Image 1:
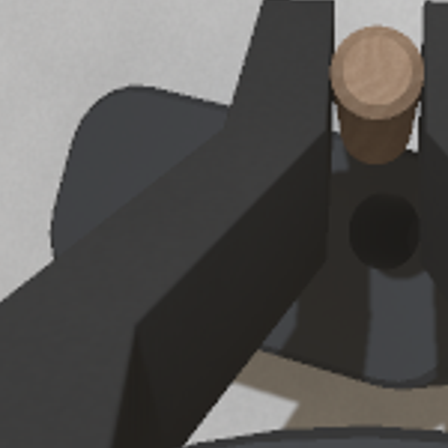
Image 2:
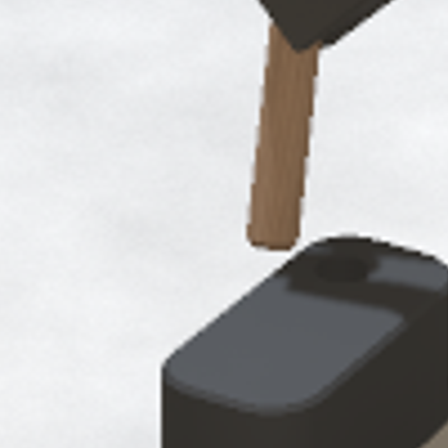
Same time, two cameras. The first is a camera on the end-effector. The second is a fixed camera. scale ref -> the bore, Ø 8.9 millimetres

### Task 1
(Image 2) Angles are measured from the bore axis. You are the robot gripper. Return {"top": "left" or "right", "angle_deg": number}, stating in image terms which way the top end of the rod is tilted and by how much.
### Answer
{"top": "right", "angle_deg": 6}
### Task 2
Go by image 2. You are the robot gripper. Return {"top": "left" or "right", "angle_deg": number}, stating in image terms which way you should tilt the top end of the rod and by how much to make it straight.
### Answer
{"top": "left", "angle_deg": 6}
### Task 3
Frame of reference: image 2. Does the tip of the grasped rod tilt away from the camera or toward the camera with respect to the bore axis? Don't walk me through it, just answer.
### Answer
toward
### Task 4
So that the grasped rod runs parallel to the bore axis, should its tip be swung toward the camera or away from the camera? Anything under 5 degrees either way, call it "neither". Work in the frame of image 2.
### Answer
away
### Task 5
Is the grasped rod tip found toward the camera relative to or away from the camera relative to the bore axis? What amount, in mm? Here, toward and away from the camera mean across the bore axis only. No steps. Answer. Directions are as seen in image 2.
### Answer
away, 2.9 mm
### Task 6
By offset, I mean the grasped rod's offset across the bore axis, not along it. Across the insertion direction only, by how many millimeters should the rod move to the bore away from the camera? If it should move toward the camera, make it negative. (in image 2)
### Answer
-2.9 mm
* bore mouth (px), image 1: (384, 230)
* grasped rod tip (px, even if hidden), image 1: (376, 129)
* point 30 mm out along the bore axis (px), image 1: (275, 214)
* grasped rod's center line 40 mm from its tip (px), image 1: (377, 84)
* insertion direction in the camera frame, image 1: [0.34, 0.21, 0.92]
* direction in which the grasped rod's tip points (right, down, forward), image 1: [-0.03, 0.21, 0.98]
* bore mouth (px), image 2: (342, 269)
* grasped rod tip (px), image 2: (271, 247)
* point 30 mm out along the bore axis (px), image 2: (343, 97)
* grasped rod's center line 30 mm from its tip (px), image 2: (292, 58)
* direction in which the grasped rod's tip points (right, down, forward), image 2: [-0.11, 0.99, -0.01]
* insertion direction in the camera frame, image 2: [0.00, 0.94, 0.34]
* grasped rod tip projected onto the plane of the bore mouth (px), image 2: (271, 260)
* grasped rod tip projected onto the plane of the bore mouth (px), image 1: (383, 131)
